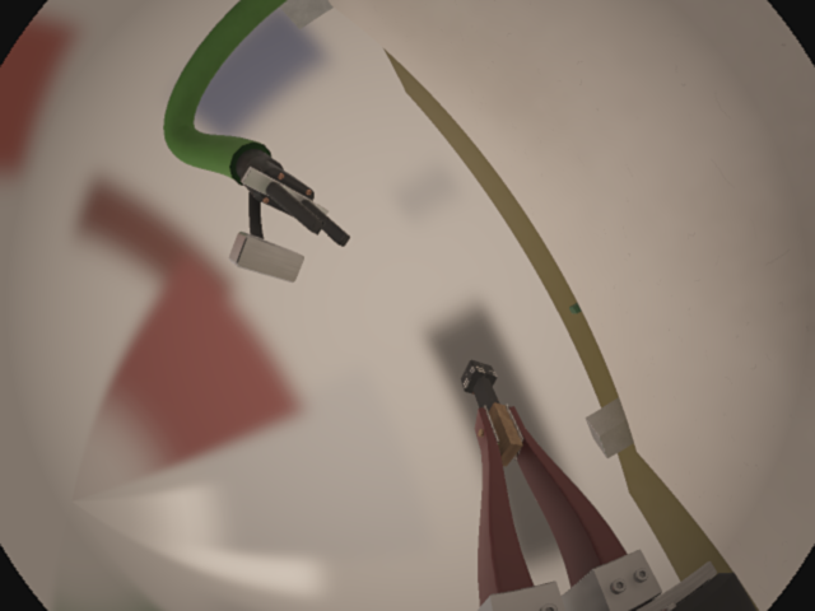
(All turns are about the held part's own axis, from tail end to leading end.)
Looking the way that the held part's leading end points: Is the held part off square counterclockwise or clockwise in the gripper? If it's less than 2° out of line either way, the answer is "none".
Clockwise
